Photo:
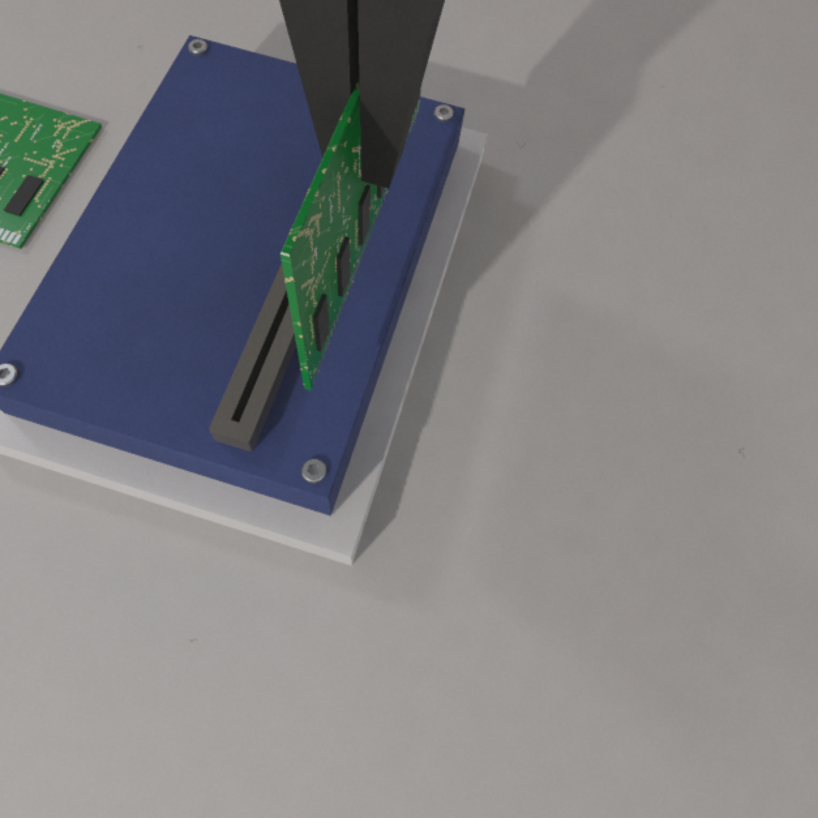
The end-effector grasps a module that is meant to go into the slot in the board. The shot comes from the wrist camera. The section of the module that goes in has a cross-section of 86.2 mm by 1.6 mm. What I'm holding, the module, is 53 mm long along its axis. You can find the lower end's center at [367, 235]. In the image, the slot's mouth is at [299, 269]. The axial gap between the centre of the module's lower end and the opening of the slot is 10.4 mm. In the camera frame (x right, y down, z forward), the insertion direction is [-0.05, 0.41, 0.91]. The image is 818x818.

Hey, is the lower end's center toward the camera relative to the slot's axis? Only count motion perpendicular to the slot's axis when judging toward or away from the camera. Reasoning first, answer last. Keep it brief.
Lower end at [367, 235], slot at [299, 269]
Gap along the axis ≈ 10.4 mm
Pushed straight in, it lands at [366, 258]
Its miss has a component of 7.6 px away from the camera
Scale that way ≈ 3.32 px/mm
Offset = 7.6 / 3.32 = 2.3 mm
Answer: no
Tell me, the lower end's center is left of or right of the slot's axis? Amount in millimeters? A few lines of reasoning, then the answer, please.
Lower end at [367, 235], slot at [299, 269]
Gap along the axis ≈ 10.4 mm
Pushed straight in, it lands at [366, 258]
Its miss has a component of 67.8 px right
Scale that way ≈ 3.91 px/mm
Offset = 67.8 / 3.91 = 17.3 mm
Answer: 17.3 mm right
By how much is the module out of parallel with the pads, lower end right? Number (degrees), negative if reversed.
0
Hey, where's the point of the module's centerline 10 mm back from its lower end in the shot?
[368, 210]
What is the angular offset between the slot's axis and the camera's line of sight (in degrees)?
33
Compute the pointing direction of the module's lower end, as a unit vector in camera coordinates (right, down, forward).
[-0.05, 0.41, 0.91]
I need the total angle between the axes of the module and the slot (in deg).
0
